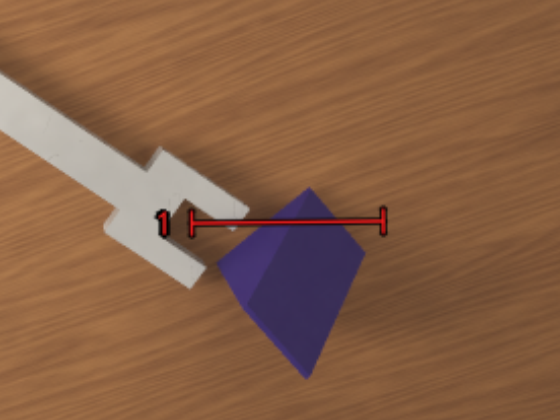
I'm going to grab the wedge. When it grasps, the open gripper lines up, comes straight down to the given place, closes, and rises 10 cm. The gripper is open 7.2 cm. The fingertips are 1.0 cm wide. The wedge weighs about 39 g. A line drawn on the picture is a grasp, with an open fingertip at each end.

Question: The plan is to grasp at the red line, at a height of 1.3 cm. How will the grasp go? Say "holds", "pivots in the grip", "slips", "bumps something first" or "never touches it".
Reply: slips
